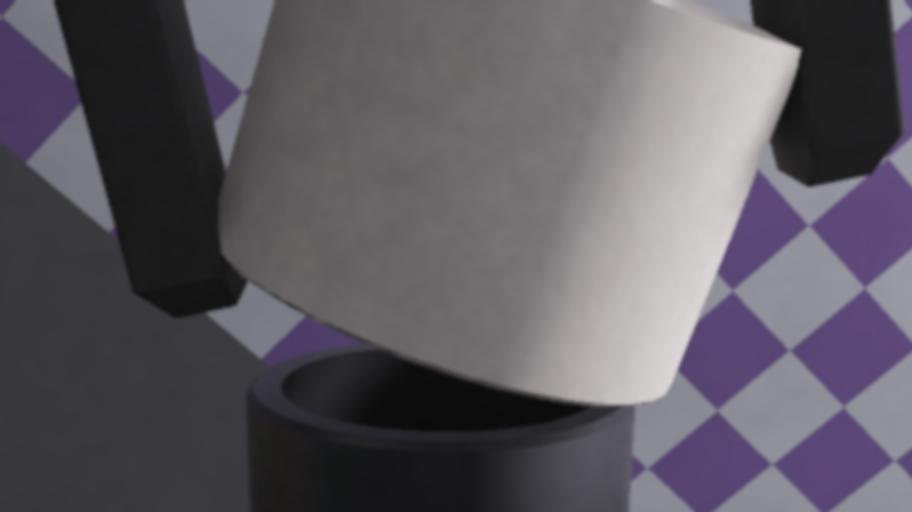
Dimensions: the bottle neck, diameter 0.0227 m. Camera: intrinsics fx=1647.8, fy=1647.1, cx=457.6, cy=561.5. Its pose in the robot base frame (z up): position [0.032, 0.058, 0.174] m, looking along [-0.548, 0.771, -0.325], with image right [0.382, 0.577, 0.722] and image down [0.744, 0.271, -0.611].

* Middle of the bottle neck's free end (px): [441, 385]
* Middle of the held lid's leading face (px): [442, 305]
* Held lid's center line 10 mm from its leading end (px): [502, 131]
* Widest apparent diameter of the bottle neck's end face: 374 px
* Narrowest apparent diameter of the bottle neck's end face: 100 px
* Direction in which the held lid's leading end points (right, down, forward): [-0.32, 0.87, 0.37]
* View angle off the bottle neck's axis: 75°
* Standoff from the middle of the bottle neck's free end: 0.005 m
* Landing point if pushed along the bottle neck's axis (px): [441, 397]

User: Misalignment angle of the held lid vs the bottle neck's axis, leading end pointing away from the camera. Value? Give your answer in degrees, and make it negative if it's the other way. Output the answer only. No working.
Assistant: 1

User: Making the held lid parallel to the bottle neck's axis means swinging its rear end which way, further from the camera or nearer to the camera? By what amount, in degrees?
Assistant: 1° further

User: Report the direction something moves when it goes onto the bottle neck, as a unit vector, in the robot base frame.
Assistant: [0.48, 0.53, -0.70]

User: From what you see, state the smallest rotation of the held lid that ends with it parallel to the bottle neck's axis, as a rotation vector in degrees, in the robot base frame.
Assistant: [13, -12, 0]

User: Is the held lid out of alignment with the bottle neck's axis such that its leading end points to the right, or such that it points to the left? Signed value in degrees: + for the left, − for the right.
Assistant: 18

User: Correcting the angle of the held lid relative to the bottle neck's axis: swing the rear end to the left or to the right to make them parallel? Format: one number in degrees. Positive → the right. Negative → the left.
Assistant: -18

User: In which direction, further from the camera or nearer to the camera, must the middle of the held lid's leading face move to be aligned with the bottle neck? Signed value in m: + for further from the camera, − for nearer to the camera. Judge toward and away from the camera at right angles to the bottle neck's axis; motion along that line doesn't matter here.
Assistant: 0.003

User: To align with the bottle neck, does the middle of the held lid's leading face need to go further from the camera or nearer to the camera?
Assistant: Further

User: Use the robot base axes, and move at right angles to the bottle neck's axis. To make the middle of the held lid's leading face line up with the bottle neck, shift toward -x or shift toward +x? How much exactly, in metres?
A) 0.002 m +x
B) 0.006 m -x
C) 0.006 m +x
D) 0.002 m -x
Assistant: D
